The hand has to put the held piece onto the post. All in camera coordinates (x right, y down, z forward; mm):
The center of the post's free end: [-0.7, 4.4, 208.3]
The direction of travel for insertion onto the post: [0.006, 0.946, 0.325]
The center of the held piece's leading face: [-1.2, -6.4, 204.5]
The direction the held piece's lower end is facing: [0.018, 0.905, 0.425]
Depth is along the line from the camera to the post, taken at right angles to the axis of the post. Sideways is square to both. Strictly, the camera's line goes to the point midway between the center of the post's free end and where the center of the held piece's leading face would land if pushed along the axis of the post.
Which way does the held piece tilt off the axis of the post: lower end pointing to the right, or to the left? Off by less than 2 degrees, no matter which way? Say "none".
none
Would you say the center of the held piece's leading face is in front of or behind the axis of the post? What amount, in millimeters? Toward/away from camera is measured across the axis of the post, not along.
in front, 0.1 mm
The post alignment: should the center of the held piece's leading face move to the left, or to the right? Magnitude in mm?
right, 0.5 mm
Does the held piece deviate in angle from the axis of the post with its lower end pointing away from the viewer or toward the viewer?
away
